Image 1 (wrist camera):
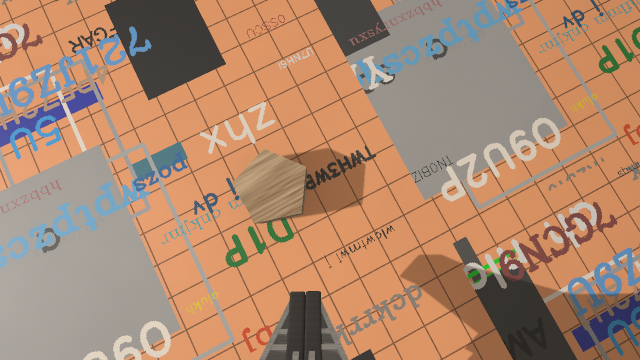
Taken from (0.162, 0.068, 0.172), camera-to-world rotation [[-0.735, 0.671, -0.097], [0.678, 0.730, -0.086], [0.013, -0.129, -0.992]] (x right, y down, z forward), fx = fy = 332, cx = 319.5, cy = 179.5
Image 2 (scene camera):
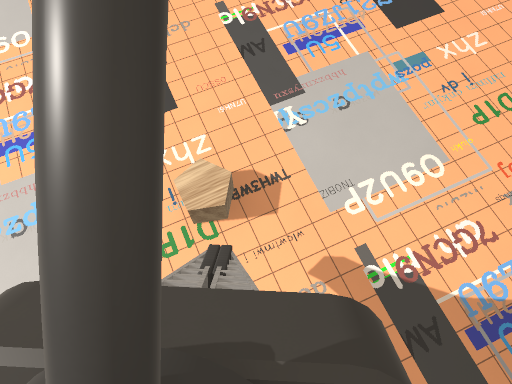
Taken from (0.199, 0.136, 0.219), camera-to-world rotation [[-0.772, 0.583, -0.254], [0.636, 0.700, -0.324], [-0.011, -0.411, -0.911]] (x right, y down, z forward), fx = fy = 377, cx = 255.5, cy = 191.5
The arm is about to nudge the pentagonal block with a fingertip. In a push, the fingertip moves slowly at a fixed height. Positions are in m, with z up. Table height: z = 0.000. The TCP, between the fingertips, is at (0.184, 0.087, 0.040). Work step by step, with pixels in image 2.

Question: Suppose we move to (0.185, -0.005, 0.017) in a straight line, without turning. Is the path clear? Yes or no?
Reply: Path of the gripper's tip: (220, 255) to (133, 153)
Height above the table: 0.040 m to 0.017 m
Nothing is in the way.
Answer: Yes
